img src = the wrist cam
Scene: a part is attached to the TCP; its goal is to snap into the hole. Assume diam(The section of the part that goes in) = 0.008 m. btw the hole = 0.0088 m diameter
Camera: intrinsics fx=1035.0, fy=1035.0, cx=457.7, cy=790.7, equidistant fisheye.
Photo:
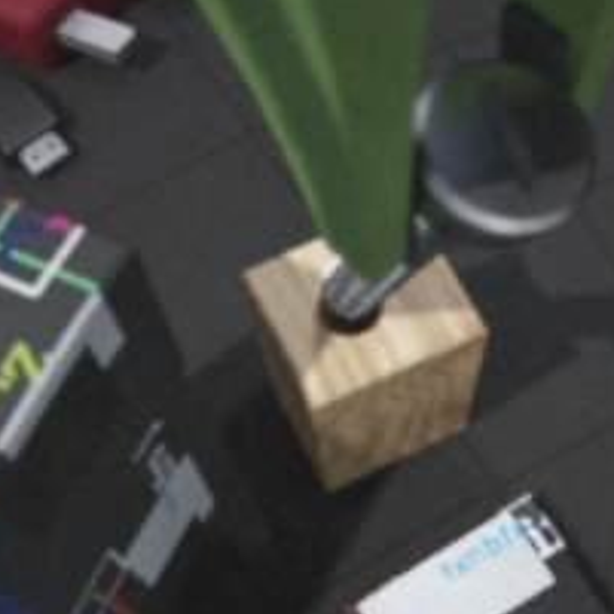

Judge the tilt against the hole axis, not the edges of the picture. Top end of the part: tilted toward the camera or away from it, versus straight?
Toward

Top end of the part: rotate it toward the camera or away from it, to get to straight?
Away

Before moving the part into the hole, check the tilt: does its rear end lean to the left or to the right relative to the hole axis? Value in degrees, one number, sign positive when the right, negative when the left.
12.7

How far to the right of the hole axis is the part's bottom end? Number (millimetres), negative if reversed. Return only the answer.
0.3

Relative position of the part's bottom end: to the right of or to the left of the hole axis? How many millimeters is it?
0.3 mm right

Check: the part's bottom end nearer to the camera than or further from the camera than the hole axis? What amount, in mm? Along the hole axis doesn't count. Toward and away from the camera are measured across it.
0.2 mm further

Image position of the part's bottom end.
(351, 287)

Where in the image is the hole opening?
(350, 307)

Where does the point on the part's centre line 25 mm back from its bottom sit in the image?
(402, 237)

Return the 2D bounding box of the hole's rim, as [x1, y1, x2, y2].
[316, 279, 383, 336]

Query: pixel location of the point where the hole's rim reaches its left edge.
(316, 309)

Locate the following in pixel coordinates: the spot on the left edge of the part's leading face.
(321, 288)

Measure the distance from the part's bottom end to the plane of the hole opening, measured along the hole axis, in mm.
5.3

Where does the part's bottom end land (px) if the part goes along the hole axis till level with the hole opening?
(351, 306)

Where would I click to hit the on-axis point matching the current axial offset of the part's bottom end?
(349, 289)

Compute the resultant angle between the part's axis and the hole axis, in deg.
20.2
